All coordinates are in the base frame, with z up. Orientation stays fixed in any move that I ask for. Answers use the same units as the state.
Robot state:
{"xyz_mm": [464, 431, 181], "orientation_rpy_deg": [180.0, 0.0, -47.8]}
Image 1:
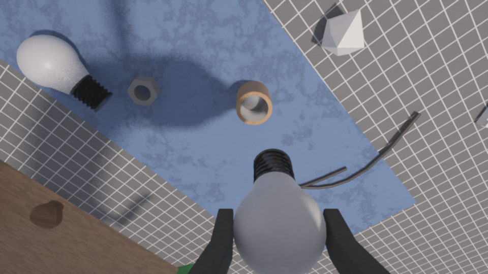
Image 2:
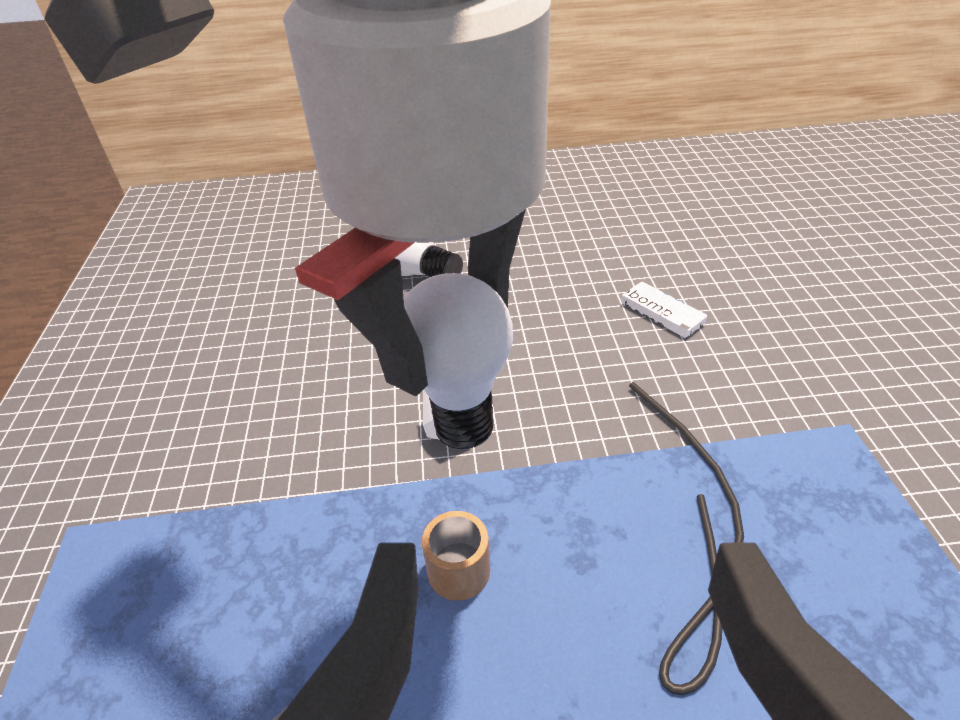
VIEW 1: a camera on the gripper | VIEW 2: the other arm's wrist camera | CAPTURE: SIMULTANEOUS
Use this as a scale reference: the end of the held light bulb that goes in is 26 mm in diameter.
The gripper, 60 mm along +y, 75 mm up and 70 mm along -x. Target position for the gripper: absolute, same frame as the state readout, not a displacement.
[394, 491, 256]
